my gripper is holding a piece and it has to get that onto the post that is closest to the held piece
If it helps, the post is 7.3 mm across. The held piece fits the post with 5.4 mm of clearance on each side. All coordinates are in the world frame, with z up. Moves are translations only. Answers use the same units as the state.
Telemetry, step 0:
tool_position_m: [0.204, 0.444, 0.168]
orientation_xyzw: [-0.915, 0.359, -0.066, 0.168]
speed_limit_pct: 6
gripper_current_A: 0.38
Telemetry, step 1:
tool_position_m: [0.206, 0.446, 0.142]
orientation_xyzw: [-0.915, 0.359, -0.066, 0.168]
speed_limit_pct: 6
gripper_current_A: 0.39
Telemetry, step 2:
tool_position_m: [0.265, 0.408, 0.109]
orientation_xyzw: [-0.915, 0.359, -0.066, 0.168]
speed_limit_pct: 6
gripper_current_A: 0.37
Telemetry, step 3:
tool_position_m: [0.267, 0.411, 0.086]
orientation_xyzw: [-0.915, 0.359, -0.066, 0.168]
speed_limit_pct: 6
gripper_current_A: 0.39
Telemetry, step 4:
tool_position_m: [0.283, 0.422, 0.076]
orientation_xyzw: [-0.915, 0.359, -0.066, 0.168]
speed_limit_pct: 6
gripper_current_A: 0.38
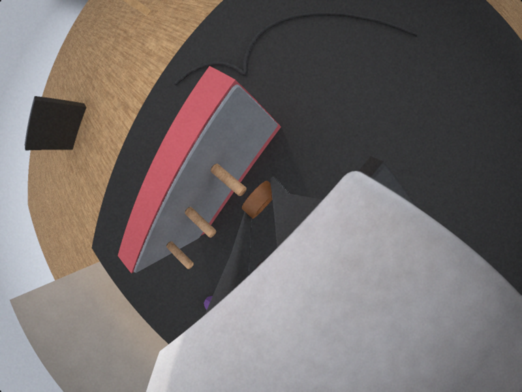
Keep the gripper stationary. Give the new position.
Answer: [0.283, 0.422, 0.076]
